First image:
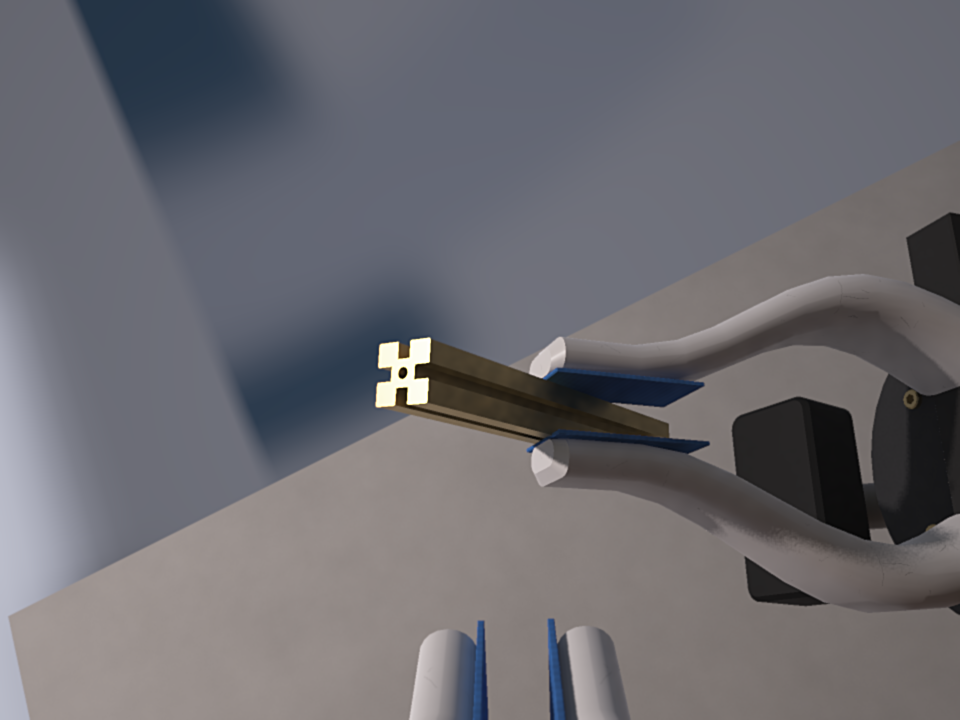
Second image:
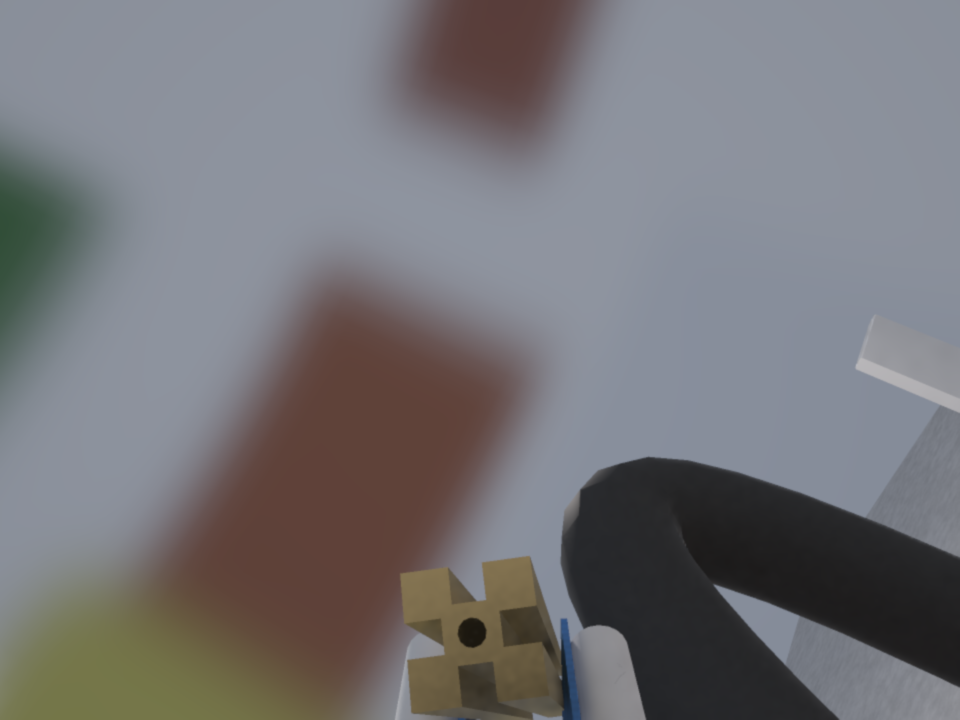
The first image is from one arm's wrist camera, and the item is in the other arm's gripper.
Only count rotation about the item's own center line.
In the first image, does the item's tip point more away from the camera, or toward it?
Toward
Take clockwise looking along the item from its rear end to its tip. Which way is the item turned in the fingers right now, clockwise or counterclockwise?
Counterclockwise
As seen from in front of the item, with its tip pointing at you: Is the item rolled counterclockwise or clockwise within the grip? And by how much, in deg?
6 degrees clockwise
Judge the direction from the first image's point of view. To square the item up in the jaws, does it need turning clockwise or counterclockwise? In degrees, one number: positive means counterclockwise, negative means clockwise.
+6
